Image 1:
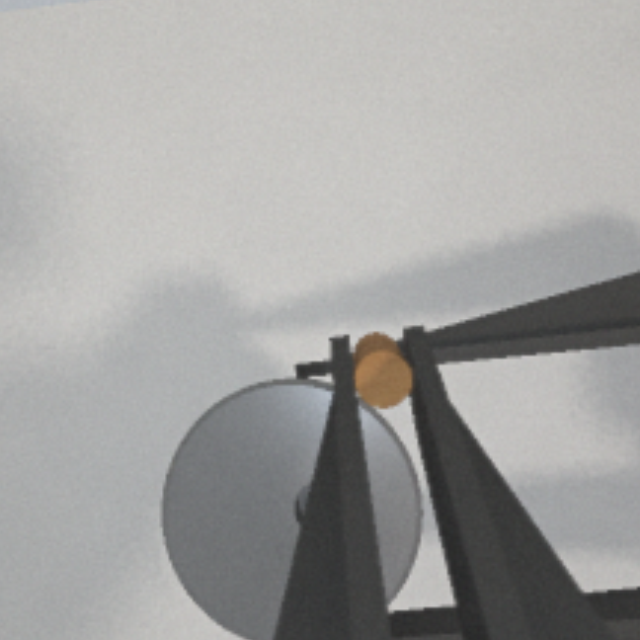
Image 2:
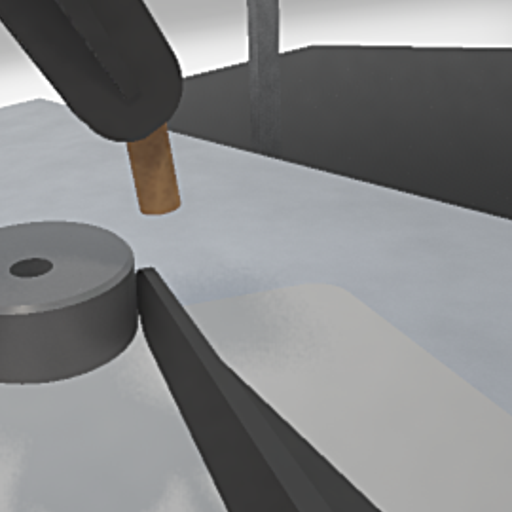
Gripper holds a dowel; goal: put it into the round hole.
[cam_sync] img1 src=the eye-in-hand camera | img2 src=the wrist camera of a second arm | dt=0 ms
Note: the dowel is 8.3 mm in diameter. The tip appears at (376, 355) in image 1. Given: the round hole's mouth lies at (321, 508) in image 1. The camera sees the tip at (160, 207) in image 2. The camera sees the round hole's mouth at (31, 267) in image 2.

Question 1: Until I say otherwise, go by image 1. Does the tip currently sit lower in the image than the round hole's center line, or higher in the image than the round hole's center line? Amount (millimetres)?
Higher, 28.5 mm

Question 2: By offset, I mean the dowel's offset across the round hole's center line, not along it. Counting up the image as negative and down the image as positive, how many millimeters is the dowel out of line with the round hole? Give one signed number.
-28.5 mm

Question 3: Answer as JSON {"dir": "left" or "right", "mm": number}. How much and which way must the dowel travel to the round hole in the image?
{"dir": "left", "mm": 10.3}

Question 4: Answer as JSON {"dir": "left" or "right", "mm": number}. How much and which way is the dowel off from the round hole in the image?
{"dir": "right", "mm": 10.3}

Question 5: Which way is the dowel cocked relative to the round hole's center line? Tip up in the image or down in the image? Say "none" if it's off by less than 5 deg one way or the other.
Up

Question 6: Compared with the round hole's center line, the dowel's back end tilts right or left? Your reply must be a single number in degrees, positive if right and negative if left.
0

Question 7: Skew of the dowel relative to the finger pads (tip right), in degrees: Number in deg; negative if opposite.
+1
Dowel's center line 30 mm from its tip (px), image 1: (383, 378)
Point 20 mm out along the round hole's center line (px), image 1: (317, 526)
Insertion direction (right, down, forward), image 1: [0.06, 0.14, 0.99]
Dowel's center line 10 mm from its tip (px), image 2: (151, 161)
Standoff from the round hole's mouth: 15.4 mm
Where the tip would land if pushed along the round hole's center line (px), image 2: (163, 274)
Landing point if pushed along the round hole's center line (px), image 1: (374, 356)
